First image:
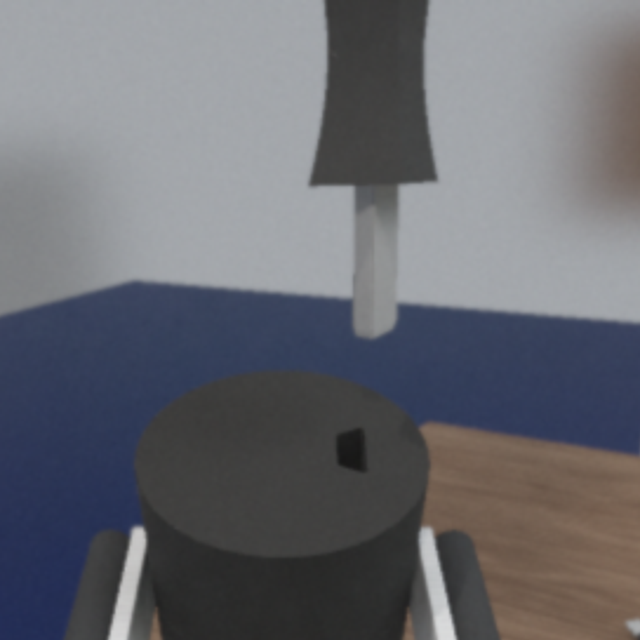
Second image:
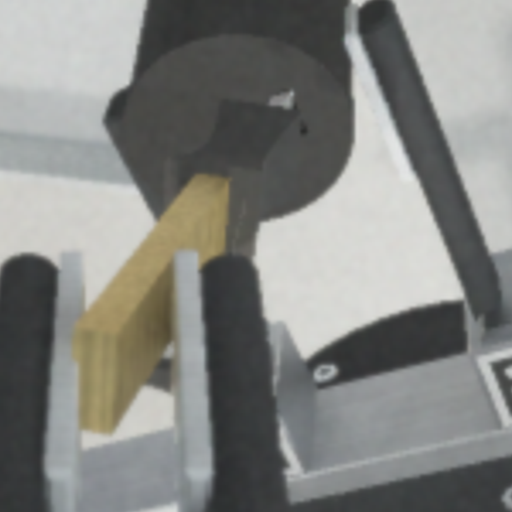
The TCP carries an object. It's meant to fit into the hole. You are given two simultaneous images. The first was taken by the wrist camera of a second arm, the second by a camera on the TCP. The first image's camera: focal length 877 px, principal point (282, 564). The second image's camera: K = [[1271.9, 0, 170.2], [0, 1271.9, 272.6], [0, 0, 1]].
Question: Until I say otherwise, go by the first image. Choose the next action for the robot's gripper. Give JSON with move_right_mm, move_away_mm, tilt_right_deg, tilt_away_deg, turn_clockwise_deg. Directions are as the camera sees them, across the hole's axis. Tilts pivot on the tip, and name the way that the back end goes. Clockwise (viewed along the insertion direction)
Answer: {"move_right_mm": -1.3, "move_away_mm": -6.8, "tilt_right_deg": 4, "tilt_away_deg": -21, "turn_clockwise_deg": -25}
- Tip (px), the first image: (373, 332)
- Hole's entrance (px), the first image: (351, 449)
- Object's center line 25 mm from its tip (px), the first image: (376, 56)
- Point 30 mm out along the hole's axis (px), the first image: (371, 161)
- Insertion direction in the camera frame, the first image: [0.00, 0.70, 0.72]
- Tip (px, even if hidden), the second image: (281, 116)
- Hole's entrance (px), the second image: (287, 115)
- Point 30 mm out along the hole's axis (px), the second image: (282, 265)
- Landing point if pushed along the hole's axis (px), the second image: (282, 71)
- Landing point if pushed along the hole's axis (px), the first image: (366, 412)
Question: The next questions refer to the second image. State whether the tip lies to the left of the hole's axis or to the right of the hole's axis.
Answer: Left
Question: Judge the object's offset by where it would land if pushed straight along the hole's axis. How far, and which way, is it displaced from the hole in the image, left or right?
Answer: 0.8 mm left
